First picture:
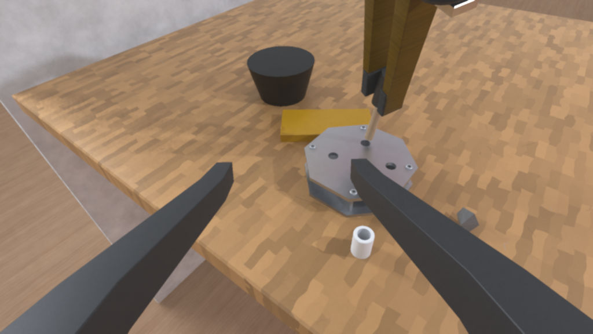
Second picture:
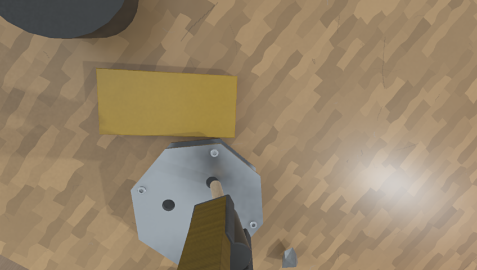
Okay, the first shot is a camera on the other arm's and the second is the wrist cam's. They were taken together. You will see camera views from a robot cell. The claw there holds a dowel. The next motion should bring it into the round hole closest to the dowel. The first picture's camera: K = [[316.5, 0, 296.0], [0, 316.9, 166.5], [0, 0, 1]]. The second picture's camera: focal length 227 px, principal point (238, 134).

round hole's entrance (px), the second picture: (212, 182)
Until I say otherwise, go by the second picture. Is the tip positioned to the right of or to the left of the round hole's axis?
right
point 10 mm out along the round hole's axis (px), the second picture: (212, 187)
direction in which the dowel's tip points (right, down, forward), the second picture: [-0.21, -0.25, 0.94]
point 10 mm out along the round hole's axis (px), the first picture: (366, 135)
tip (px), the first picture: (368, 137)
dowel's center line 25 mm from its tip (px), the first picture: (375, 117)
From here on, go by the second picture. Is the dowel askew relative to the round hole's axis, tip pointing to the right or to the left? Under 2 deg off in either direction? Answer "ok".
left
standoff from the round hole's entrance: 6.5 mm
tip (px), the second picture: (215, 185)
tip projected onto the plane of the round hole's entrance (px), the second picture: (215, 182)
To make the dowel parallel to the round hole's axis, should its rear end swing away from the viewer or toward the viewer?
toward
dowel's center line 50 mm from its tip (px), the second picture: (226, 228)
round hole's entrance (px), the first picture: (365, 143)
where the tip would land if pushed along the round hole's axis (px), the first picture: (367, 142)
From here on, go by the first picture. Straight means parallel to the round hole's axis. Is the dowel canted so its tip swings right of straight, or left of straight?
Left
